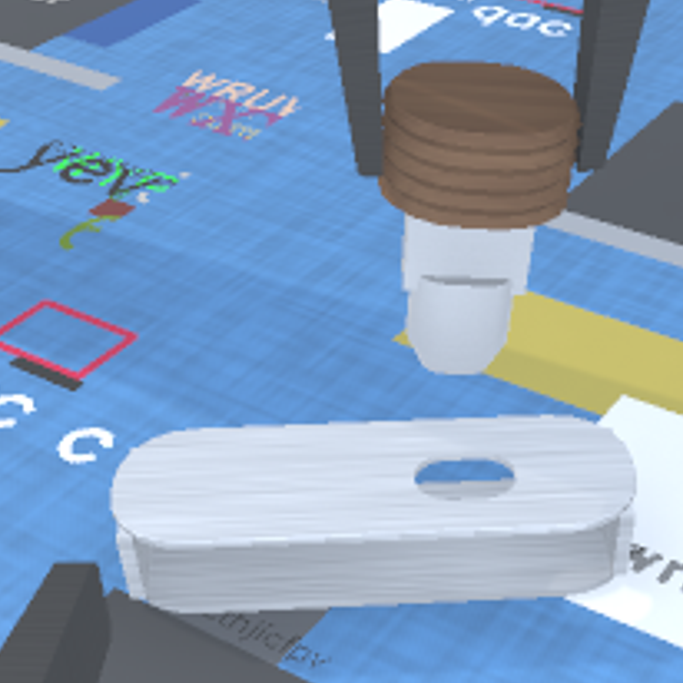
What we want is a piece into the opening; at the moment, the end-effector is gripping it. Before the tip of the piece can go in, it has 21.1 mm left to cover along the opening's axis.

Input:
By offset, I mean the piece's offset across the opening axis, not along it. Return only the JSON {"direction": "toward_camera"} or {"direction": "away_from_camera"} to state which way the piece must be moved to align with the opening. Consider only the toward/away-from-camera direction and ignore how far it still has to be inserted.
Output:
{"direction": "toward_camera"}

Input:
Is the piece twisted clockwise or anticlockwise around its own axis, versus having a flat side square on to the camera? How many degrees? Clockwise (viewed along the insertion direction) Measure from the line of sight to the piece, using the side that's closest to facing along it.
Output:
anticlockwise, 7.9°
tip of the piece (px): (453, 360)
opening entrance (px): (465, 475)
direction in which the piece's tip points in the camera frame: [-0.10, 0.67, 0.74]
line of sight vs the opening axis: 50.9°
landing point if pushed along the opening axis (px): (453, 448)
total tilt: 5.2°
